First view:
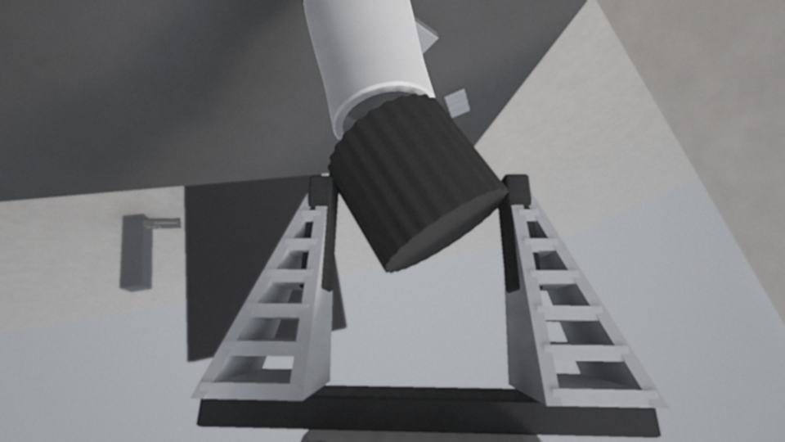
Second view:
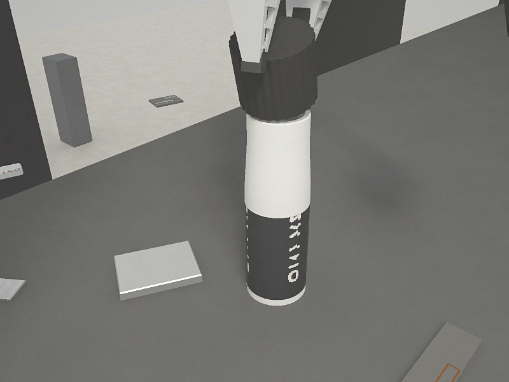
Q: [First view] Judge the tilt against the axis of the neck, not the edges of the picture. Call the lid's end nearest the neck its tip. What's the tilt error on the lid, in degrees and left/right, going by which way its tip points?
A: 18.0° left
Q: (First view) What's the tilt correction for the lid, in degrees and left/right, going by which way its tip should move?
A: 18.0° right
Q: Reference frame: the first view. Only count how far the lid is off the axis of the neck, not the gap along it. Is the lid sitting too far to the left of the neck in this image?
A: Yes
